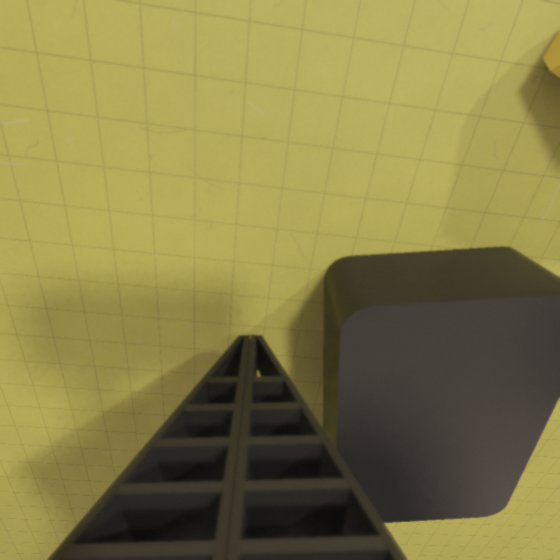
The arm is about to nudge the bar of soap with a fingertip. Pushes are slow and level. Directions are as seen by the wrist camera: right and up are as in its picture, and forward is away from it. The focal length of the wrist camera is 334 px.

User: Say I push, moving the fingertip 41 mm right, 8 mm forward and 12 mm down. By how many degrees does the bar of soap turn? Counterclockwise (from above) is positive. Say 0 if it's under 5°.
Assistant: 0
